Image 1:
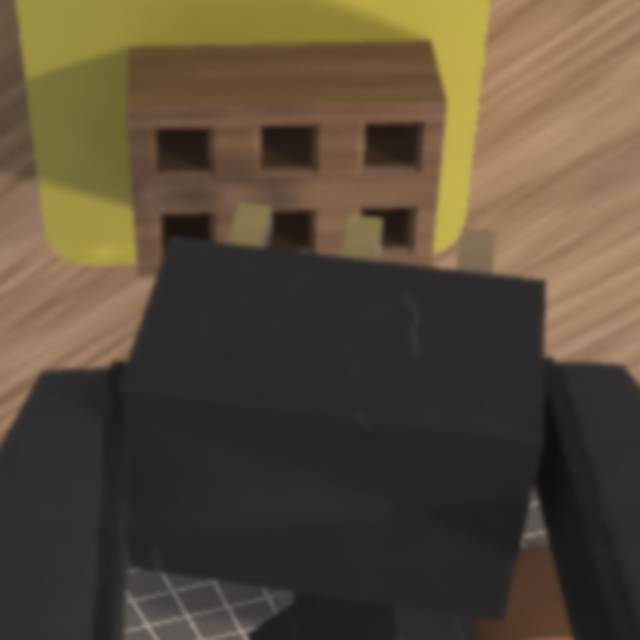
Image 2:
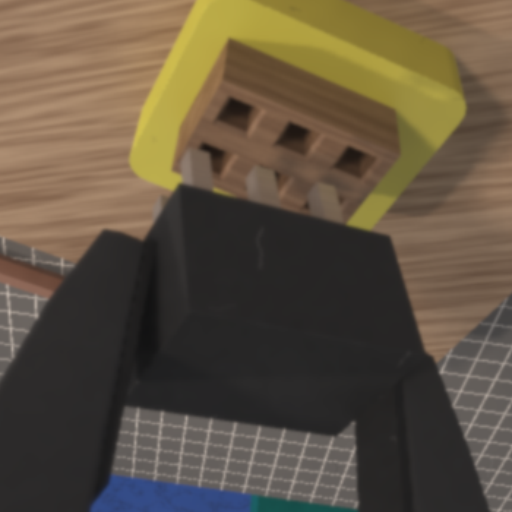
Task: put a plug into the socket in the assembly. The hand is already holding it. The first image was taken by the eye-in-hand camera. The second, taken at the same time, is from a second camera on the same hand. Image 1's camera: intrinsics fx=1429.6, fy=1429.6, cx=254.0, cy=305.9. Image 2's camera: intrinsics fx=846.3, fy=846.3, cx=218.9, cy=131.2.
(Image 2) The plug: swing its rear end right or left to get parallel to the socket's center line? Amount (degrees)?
left, 10°
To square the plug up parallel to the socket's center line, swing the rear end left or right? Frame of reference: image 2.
left
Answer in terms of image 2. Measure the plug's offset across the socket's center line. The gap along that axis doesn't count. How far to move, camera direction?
3.8 mm away from the camera.
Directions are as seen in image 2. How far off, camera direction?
3.8 mm too close to the camera.
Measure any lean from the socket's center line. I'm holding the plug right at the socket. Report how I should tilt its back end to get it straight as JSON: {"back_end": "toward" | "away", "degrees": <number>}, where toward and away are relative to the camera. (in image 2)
{"back_end": "toward", "degrees": 5}
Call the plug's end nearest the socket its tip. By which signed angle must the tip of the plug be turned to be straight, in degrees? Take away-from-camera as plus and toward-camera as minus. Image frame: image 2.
+5°
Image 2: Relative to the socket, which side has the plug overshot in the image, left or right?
Left
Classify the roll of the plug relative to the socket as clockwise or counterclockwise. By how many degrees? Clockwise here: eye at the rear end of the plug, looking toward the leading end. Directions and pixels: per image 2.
clockwise, 1°
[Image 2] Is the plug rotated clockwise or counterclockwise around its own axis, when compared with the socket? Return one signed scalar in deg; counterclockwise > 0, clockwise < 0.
-1
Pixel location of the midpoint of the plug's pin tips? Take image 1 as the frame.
(361,273)
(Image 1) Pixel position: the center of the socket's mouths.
(285,193)
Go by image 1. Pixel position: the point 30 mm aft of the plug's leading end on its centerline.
(327,469)
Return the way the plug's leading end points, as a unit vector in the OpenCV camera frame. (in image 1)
[0.16, -0.63, 0.76]
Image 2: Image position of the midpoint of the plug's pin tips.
(243,197)
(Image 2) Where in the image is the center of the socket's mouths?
(283,163)
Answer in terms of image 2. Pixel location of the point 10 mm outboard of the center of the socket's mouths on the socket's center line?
(281,200)
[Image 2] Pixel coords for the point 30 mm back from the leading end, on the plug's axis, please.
(266,349)
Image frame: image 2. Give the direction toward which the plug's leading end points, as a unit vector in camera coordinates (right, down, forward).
[-0.09, -0.69, 0.72]
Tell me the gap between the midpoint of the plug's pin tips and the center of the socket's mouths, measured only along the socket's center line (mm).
14.0 mm
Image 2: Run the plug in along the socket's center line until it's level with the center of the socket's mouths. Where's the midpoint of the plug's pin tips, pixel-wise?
(248,145)
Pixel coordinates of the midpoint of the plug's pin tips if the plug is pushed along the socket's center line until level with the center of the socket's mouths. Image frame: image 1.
(350,198)
